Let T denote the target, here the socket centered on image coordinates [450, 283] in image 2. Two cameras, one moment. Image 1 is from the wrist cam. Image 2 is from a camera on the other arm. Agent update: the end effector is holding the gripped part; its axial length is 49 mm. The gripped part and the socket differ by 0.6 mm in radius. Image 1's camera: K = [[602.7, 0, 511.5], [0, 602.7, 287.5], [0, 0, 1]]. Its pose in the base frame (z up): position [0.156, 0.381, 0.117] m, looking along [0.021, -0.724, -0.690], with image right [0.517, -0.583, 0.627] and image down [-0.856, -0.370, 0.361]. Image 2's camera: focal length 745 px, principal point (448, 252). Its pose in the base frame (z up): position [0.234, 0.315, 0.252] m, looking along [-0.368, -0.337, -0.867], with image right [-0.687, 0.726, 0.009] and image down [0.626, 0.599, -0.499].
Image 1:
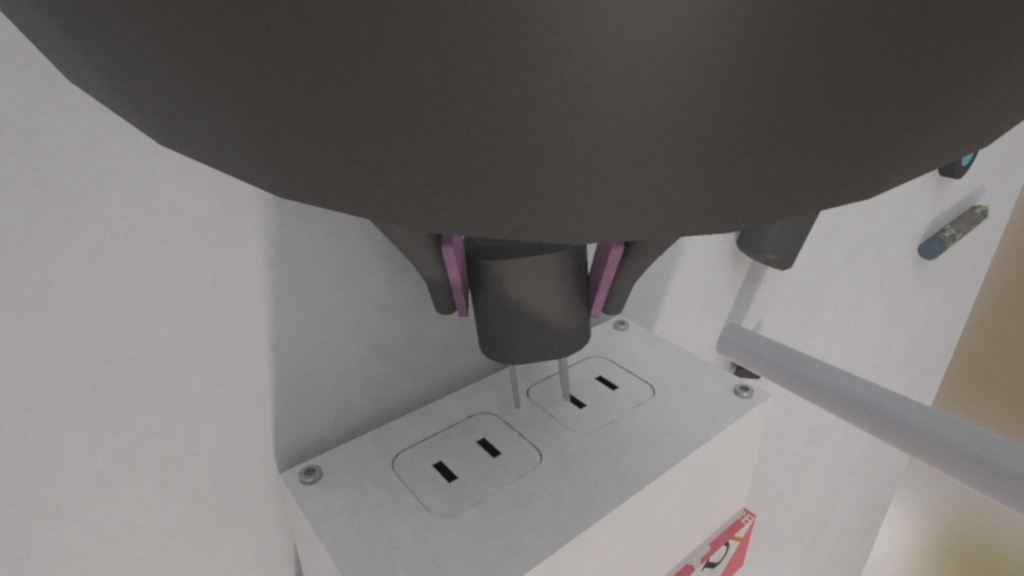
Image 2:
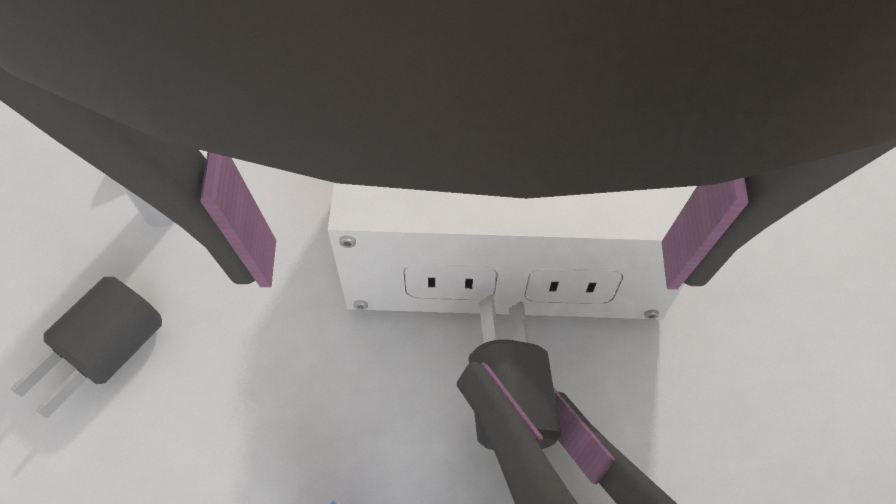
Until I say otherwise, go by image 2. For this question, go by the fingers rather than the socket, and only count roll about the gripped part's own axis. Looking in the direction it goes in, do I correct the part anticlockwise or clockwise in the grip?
clockwise
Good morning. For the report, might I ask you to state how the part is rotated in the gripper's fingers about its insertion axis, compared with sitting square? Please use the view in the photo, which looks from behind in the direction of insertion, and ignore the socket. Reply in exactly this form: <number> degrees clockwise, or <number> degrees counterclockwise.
7 degrees counterclockwise
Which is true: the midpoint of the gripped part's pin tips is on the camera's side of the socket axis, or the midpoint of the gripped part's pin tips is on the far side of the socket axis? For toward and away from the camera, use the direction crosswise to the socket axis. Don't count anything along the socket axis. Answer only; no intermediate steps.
Far side
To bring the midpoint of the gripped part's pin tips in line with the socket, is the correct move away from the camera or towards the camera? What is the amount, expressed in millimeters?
Towards, 1.8 mm
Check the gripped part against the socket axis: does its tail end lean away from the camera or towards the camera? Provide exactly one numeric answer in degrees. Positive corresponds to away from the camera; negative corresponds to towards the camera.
1
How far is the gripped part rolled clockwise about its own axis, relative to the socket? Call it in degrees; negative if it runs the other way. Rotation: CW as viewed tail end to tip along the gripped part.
33
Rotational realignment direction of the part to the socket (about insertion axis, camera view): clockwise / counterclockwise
counterclockwise
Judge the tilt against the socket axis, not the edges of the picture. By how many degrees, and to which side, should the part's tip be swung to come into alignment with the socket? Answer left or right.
7 degrees, right
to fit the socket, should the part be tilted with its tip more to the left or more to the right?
right
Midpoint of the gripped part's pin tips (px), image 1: (540, 397)
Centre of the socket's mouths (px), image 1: (590, 391)
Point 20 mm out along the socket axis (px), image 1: (595, 330)
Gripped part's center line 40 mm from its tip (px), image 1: (526, 262)
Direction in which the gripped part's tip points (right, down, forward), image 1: [0.10, 0.85, 0.52]
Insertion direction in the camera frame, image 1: [0.00, 0.89, 0.46]
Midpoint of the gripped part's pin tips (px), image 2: (501, 301)
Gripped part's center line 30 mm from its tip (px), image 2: (512, 386)
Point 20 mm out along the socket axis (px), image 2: (448, 337)
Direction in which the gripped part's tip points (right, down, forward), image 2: [-0.09, -0.87, 0.48]
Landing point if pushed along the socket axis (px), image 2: (501, 286)
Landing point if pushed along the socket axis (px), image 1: (540, 415)
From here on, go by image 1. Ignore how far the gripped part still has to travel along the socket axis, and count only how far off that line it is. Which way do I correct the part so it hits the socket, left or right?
right
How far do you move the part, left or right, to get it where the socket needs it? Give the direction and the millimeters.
13.1 mm right
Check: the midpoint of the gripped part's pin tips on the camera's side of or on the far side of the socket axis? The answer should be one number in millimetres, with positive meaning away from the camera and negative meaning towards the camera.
-11.5
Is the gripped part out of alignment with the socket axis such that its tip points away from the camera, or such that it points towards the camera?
Away
